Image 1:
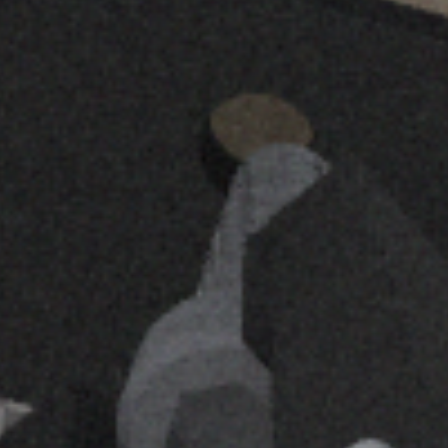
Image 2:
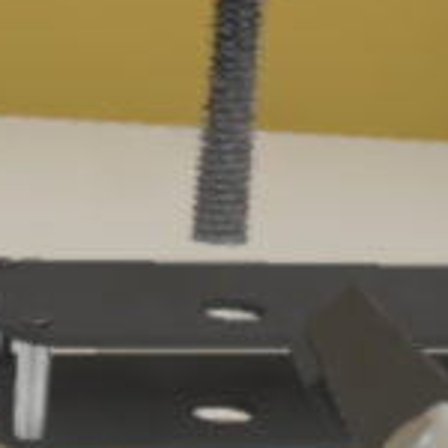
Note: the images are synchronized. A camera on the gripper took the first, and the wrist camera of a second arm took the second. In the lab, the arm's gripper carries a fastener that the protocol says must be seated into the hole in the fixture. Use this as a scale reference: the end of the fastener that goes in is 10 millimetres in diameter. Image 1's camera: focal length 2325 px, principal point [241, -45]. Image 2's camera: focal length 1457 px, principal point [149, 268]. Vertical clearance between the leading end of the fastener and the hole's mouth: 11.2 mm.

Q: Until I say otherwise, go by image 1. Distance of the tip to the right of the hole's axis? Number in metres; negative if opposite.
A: 0.0031

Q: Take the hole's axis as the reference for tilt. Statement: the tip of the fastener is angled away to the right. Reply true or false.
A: true

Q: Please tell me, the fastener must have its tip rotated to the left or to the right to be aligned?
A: To the left.

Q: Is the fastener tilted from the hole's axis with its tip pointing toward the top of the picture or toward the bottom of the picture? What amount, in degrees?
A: up, 5°

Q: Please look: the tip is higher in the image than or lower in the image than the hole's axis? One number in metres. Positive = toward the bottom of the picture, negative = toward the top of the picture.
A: 0.0012

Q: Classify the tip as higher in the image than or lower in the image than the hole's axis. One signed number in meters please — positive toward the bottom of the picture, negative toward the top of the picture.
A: 0.0012
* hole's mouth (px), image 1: [256, 152]
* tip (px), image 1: [285, 192]
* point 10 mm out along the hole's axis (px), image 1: [252, 176]
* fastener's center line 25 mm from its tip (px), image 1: [261, 290]
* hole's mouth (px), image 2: [232, 308]
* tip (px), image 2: [218, 241]
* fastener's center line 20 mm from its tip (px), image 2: [229, 116]
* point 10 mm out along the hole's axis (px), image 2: [237, 249]
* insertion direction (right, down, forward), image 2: [-0.07, 0.97, 0.25]
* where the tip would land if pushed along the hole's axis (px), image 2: [212, 308]
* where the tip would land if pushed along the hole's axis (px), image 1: [288, 164]

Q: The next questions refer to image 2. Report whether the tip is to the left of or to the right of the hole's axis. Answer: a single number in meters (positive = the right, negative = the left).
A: -0.0032

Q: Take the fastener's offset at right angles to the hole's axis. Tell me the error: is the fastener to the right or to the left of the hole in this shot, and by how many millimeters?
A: To the left, 3.2 millimeters
